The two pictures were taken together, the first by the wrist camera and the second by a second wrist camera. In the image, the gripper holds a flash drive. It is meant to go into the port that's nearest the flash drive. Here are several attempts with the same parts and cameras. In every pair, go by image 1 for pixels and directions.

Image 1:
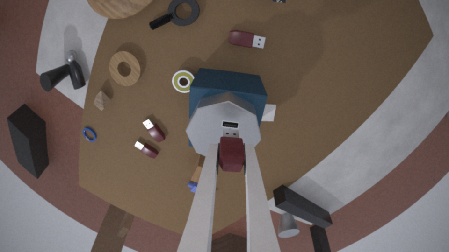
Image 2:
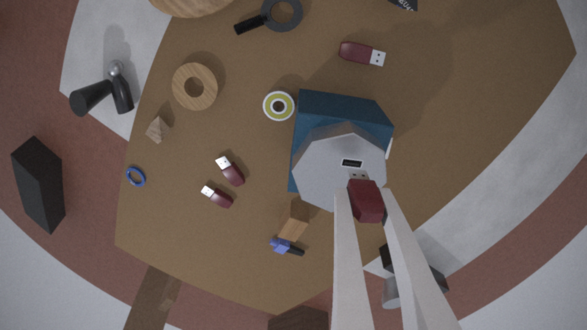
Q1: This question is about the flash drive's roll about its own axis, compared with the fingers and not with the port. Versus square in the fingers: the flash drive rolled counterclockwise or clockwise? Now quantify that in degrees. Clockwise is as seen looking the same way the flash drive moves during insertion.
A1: 8° clockwise
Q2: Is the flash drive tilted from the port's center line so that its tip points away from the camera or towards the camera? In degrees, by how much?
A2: 0°

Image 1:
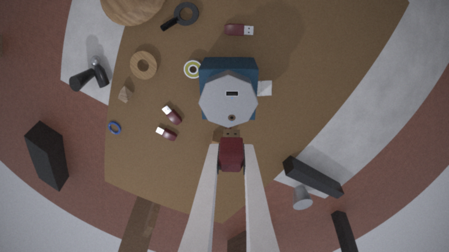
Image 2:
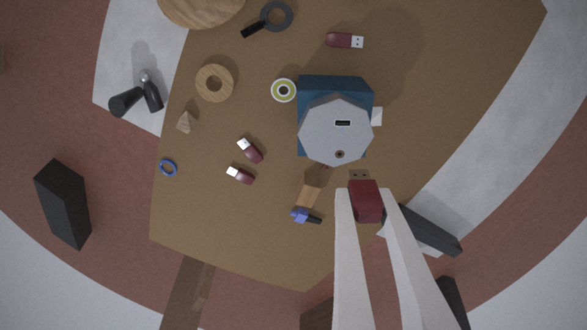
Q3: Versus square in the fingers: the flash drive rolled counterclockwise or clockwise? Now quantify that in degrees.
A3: 0°
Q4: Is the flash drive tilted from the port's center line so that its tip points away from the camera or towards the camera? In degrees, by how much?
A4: 0°

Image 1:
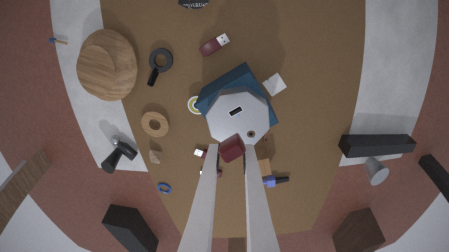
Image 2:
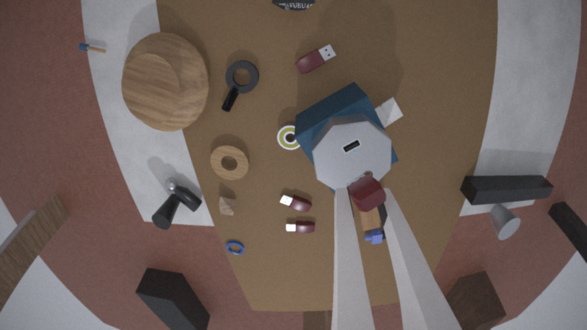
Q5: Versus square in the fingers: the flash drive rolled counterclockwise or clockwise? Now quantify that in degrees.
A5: 32° counterclockwise
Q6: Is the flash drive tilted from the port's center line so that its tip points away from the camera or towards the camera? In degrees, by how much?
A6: 20° away

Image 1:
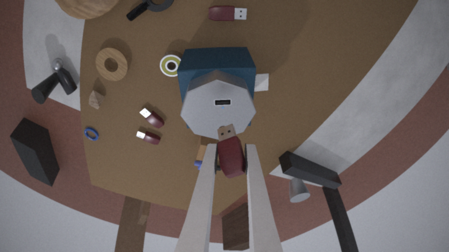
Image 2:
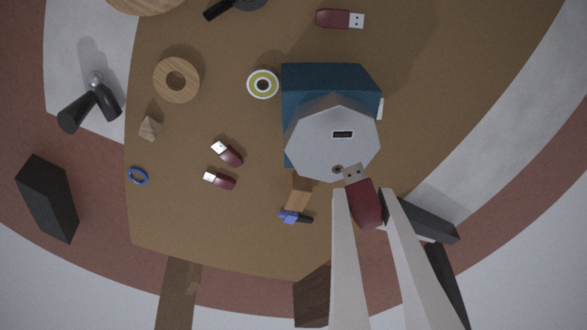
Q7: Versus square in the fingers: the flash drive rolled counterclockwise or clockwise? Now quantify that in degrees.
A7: 23° counterclockwise
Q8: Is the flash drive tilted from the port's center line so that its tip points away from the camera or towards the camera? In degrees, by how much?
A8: 11° towards
